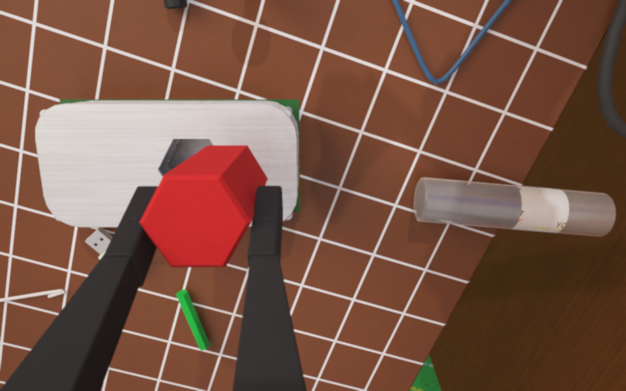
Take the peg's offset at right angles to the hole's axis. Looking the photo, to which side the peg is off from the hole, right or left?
Right
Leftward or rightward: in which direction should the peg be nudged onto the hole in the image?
Leftward
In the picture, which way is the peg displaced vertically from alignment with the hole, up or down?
Up
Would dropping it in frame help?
Yes
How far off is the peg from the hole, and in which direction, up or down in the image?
1.8 mm up
